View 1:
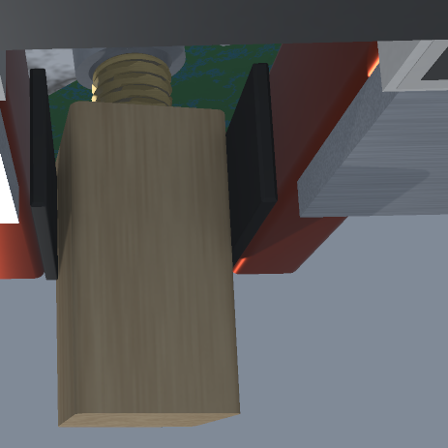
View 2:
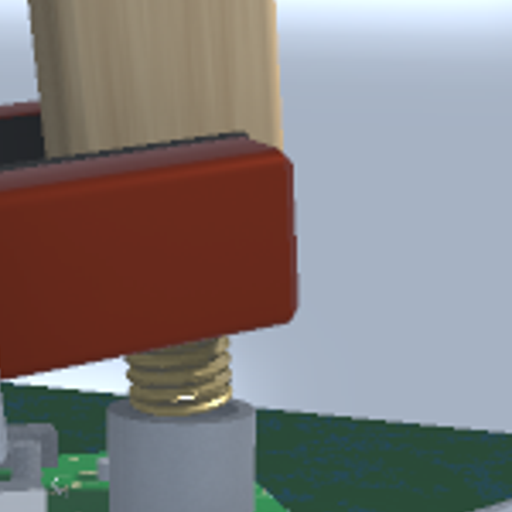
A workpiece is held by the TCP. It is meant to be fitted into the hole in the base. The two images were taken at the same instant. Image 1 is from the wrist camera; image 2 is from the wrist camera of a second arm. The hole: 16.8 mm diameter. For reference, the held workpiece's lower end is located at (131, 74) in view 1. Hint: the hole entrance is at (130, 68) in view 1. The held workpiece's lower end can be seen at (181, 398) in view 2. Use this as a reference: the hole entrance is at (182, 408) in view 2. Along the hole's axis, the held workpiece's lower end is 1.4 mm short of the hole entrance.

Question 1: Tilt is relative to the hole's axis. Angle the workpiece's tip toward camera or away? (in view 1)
toward
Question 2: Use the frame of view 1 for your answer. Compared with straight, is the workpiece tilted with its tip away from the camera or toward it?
It's tilted with its tip away from the camera.
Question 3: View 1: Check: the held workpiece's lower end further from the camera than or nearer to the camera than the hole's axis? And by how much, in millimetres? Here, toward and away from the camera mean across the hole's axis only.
0.1 mm nearer
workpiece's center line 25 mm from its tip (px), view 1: (134, 193)
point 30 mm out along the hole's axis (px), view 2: (183, 201)
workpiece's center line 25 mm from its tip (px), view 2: (166, 232)
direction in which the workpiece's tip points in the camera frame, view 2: [0.05, 0.90, 0.44]
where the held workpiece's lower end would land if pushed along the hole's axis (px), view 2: (181, 408)
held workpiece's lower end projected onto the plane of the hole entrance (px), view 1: (130, 68)
